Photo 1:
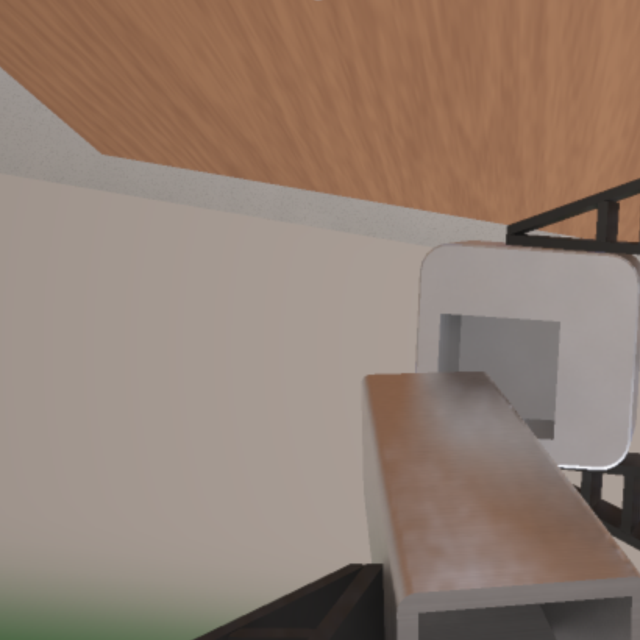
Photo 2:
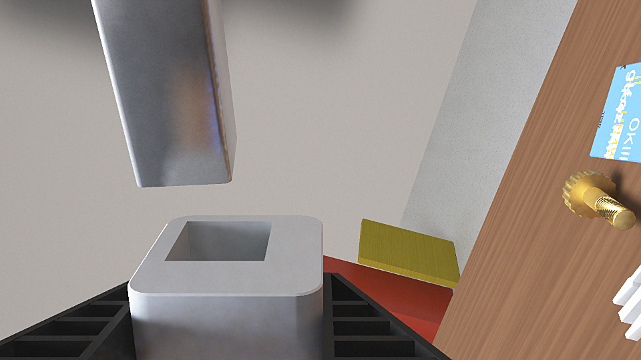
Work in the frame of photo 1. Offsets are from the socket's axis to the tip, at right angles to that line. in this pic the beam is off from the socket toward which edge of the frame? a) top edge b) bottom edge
b
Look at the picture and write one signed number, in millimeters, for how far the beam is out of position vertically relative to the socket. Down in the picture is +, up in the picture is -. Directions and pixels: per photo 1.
+7.2 mm
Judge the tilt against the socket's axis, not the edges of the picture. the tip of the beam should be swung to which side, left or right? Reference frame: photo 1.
right
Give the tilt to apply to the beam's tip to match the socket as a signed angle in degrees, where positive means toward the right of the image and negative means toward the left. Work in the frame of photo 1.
+15.9°
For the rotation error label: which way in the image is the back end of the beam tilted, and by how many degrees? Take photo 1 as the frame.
Right, 15.9°
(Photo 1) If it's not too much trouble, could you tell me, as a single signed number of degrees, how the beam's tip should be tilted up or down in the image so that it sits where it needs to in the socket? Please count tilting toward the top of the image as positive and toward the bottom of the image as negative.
-2.0°
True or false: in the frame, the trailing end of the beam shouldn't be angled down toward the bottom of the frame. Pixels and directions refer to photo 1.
True
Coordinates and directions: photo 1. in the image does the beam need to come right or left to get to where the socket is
right
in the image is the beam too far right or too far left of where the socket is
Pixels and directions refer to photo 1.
too far left
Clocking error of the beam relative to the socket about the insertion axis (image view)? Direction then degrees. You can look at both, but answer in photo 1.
CCW 3.4 deg
